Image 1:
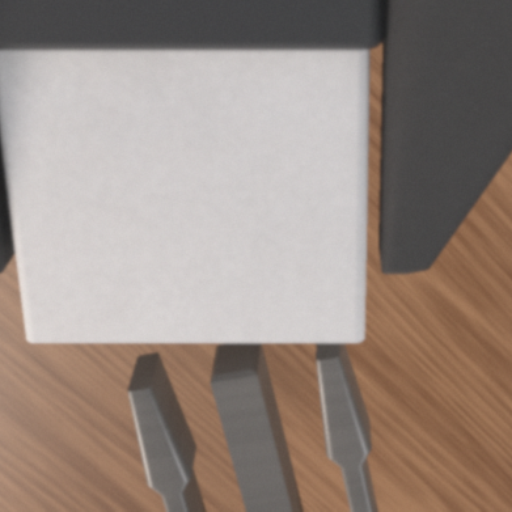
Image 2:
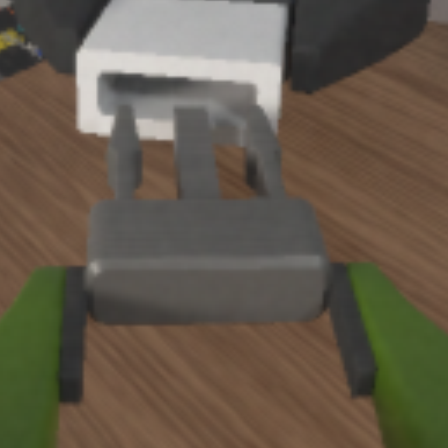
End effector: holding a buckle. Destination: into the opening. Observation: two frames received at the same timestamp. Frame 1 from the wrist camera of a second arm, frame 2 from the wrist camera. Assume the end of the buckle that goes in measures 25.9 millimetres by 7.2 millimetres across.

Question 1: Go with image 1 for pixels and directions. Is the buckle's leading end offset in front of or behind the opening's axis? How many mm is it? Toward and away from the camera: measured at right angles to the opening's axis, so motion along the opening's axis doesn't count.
behind, 1 mm

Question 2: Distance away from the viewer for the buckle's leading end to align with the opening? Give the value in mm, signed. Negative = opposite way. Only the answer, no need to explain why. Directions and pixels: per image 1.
-1

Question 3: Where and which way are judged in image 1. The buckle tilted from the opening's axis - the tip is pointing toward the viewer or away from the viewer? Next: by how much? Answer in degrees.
0°

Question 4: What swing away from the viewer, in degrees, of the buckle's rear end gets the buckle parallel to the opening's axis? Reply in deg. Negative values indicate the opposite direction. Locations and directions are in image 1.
0

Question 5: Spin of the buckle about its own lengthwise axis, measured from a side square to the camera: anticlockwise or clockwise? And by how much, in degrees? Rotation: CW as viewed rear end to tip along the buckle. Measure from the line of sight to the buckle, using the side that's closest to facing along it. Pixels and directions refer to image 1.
anticlockwise, 12°

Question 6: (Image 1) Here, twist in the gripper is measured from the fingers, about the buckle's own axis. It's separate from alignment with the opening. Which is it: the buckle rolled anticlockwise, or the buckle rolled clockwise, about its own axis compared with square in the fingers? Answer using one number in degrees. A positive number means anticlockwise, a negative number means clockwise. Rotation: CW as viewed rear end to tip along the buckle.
0

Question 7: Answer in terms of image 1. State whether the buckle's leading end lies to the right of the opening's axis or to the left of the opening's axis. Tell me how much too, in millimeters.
right, 3 mm

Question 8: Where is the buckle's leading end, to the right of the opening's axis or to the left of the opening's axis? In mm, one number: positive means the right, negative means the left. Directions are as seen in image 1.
3

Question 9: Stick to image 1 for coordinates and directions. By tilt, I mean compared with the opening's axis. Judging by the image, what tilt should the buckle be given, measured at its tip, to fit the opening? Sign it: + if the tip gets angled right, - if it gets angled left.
11°
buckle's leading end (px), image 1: (235, 356)
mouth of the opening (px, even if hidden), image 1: (202, 306)
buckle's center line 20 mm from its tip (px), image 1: (272, 497)
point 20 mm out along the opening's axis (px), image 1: (210, 461)
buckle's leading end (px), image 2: (189, 126)
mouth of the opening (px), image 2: (176, 99)
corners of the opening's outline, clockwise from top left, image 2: (97, 70), (258, 83), (255, 128), (98, 115)
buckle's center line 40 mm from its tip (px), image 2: (207, 277)
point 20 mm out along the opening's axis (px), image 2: (157, 155)
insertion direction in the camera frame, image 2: [0.15, -0.38, 0.91]
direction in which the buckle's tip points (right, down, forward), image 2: [-0.04, -0.41, 0.91]
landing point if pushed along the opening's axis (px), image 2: (194, 108)
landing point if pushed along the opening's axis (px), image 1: (232, 300)

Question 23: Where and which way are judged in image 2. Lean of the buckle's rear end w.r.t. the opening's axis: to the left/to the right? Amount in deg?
right, 11°
